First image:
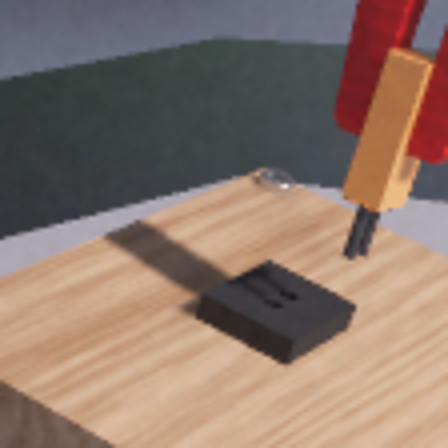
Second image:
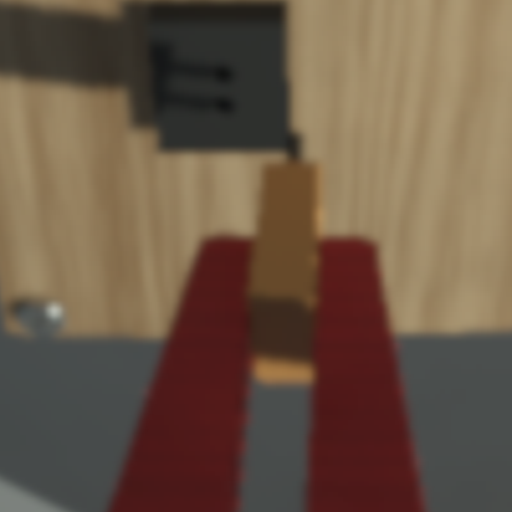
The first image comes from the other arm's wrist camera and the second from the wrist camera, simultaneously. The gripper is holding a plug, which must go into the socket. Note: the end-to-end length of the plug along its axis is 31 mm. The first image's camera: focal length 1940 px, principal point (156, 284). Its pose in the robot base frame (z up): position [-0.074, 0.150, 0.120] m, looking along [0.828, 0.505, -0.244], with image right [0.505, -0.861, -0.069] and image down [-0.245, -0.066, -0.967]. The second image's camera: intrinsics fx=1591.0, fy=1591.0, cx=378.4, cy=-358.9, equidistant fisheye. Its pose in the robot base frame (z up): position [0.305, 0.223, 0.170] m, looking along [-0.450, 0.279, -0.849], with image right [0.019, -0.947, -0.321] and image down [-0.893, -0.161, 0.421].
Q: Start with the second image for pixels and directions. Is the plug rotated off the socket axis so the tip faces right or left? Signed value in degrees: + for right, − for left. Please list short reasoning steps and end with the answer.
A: Tip at (297, 156)
30 mm back along its center line: (283, 336)
If it were straight, that would be at (304, 371)
The difference has a component of 21.7 px left
At about 10.44 px/mm, that's 21.7 / 10.44 = 2.1 mm
Its back end leans asin(2.1 / 30) = 4° that way, so its tip points right
Answer: 4
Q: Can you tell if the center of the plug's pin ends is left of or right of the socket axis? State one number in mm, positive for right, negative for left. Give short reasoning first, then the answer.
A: Tip at (297, 156), socket at (221, 91)
Gap along the axis ≈ 11.4 mm
Pushed straight in, it lands at (294, 87)
Its miss has a component of 73.7 px right
Scale that way ≈ 8.61 px/mm
Offset = 73.7 / 8.61 = 8.6 mm
Answer: 8.6
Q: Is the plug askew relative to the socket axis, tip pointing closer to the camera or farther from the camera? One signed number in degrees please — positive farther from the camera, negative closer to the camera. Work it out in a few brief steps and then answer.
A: If it were straight, the plug would be seen about 46° from end-on
It's seen about 36° from end-on
Its back end leans 46 - 36 = 10° closer to the camera, so its tip points farther from the camera
Answer: 10
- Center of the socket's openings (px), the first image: (281, 298)
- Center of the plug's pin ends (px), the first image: (354, 256)
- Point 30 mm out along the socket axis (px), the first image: (341, 118)
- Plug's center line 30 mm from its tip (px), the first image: (420, 61)
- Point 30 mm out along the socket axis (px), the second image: (217, 287)
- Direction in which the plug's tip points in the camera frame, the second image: [0.00, -0.30, 0.96]
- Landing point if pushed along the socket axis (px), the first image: (331, 322)
